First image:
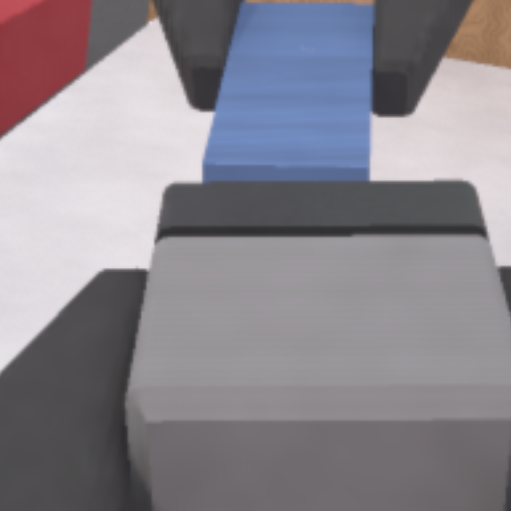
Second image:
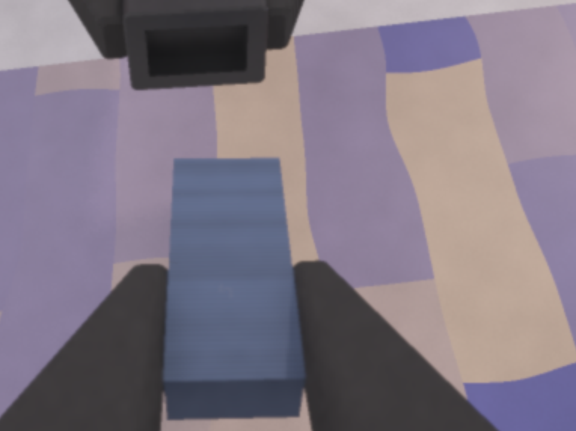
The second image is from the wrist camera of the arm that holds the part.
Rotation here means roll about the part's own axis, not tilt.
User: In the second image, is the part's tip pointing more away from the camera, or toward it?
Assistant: away

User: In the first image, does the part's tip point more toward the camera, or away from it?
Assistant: toward
